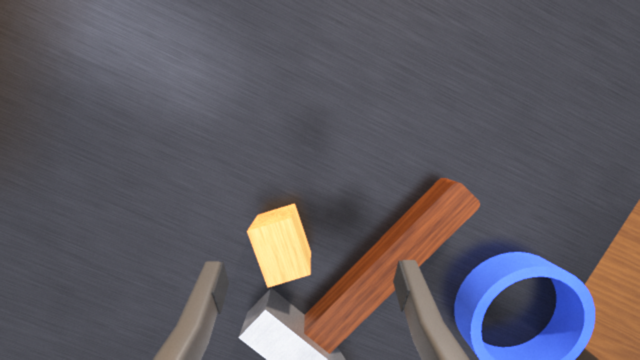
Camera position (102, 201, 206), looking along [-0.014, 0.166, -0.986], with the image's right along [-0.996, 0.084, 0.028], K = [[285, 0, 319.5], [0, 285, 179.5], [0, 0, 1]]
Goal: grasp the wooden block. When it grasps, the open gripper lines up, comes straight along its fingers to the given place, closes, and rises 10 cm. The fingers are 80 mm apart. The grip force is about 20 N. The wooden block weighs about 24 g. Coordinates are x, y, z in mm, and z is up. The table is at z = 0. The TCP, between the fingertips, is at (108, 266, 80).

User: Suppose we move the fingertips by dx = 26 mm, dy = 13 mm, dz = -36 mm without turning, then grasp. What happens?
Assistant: The fingers miss it, and close on air.
